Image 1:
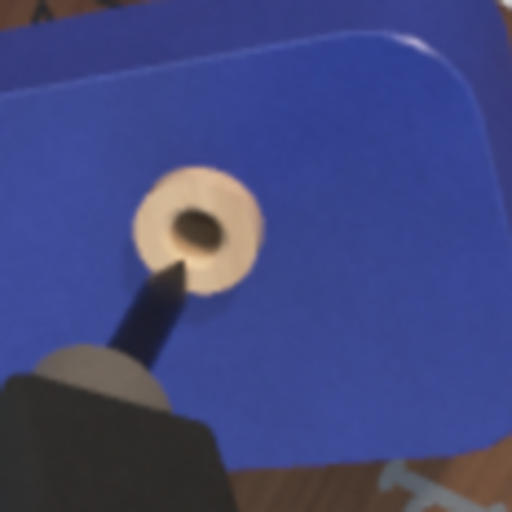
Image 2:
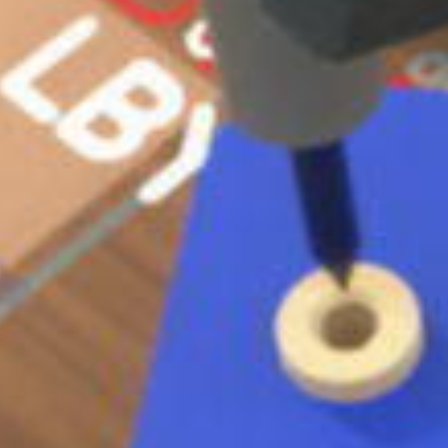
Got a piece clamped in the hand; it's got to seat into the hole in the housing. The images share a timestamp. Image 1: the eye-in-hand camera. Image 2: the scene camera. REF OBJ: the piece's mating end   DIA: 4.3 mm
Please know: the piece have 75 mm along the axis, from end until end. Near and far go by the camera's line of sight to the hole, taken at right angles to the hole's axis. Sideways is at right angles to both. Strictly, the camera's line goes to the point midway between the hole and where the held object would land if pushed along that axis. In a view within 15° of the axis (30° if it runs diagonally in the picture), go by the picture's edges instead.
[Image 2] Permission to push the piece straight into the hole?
Yes. It's lined up and straight, so slide it straight in.
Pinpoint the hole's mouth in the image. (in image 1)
[194, 237]
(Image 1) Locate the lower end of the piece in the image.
[182, 262]
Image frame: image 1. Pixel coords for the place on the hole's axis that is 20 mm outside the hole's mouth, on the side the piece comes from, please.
[137, 339]
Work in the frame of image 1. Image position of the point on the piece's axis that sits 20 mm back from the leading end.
[122, 370]
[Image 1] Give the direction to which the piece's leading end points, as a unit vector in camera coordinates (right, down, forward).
[0.38, -0.37, 0.85]
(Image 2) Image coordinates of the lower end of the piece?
[344, 288]
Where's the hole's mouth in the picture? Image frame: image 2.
[347, 321]
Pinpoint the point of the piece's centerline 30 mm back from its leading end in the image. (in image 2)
[298, 56]
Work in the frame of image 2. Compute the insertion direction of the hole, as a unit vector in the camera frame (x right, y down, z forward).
[0.02, 0.64, 0.77]
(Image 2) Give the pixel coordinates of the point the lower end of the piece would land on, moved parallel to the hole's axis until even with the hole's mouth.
[350, 321]
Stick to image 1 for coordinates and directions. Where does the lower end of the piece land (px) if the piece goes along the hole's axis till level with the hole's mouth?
[195, 239]
